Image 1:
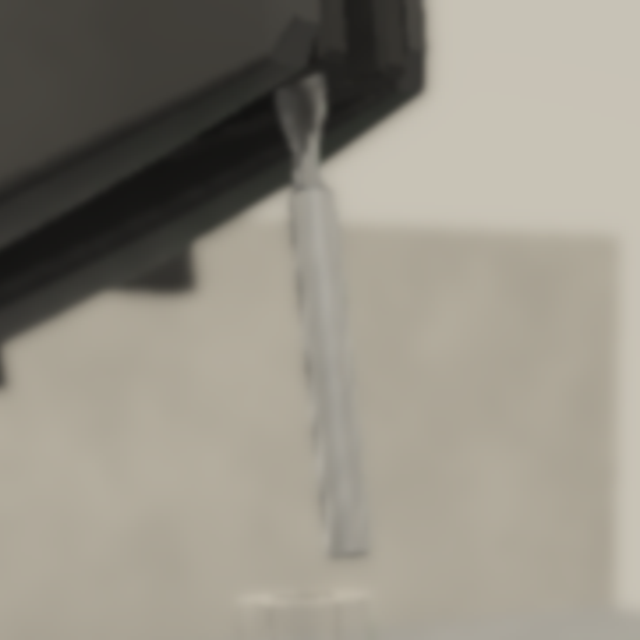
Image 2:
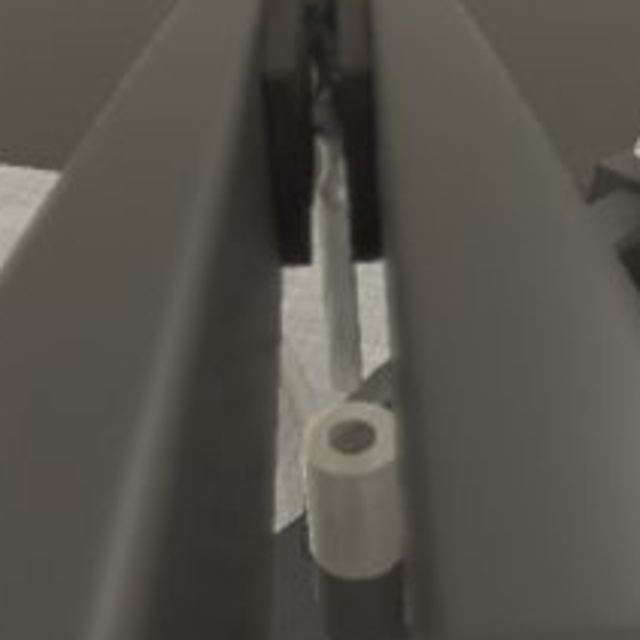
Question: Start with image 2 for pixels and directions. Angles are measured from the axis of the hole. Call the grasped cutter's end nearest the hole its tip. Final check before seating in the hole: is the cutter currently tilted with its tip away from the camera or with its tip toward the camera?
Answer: It is tilted with its tip 4° away from the camera.
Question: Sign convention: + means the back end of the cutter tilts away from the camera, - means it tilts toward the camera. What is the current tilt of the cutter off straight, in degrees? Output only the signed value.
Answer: -4
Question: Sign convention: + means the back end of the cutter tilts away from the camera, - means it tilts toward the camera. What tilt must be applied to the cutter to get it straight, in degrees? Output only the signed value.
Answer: +4
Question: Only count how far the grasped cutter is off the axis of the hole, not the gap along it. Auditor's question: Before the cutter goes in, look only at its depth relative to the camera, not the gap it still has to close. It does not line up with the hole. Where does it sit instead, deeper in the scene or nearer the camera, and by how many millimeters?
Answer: Deeper in the scene, 4.4 mm
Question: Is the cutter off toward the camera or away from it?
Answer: away
